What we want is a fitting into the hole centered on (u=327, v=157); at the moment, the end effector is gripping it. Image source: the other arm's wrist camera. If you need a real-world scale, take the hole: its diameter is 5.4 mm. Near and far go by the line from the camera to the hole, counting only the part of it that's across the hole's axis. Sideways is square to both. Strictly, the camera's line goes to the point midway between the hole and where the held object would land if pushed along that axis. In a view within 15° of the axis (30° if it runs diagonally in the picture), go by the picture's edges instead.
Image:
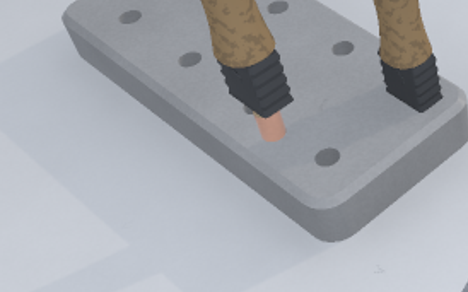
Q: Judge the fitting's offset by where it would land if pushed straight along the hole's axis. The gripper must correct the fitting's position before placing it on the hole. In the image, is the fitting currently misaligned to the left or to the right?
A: To the left

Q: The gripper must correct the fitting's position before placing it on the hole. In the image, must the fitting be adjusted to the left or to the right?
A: To the right
